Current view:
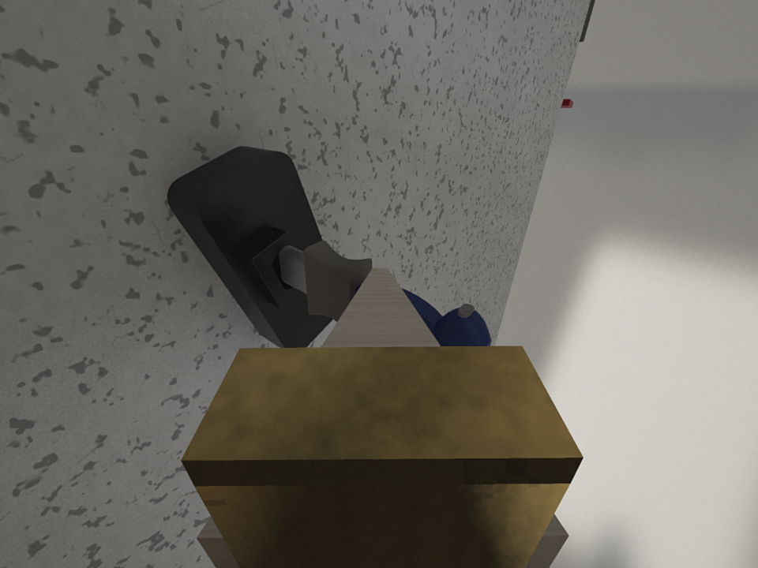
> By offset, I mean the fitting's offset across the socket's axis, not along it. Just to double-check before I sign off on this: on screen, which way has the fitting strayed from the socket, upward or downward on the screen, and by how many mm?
Upward, 4 mm
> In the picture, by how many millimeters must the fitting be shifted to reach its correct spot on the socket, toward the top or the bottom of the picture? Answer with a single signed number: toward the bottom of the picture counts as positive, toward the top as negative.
+4 mm
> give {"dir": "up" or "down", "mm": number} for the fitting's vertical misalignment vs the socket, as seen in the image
{"dir": "up", "mm": 4}
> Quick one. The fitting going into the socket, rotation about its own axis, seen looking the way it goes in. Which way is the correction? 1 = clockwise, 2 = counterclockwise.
2
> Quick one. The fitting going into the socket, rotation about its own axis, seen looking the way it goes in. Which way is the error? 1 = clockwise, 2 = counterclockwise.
1
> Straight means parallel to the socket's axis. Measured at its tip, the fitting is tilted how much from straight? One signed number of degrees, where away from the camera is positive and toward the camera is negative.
-2°
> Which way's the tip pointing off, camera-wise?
Toward the camera.
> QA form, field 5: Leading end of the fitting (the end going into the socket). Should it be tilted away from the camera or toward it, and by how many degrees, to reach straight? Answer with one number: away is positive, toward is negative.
2°
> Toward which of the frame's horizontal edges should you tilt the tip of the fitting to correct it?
Toward the bottom edge
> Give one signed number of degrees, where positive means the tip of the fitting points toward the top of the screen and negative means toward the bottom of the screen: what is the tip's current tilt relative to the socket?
2
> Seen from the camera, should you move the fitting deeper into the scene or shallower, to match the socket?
Deeper
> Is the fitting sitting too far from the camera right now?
No
